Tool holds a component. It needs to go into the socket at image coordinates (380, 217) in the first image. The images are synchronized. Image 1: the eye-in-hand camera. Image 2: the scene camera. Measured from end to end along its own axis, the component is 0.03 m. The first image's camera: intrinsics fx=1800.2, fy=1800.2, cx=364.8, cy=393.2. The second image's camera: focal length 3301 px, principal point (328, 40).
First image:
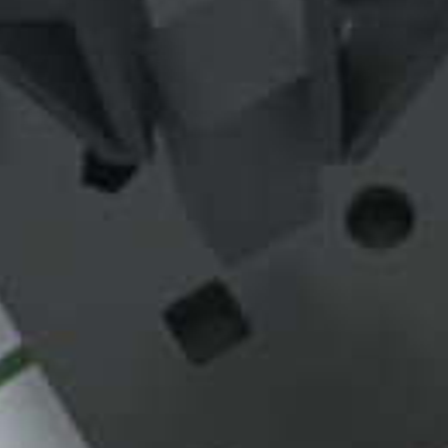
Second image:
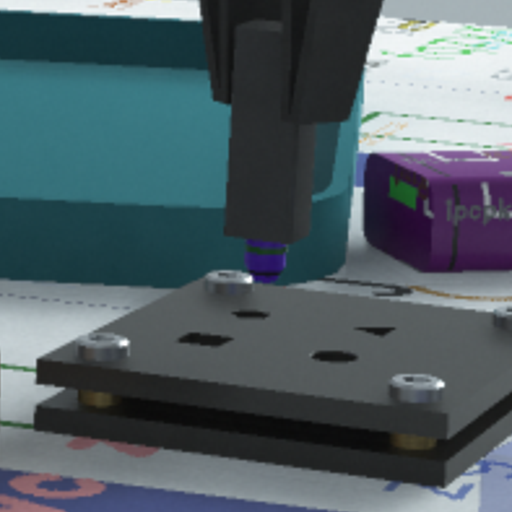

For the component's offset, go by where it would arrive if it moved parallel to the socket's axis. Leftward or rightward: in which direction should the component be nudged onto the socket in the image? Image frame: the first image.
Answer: Rightward
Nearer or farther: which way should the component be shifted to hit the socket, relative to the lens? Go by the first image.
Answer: Farther
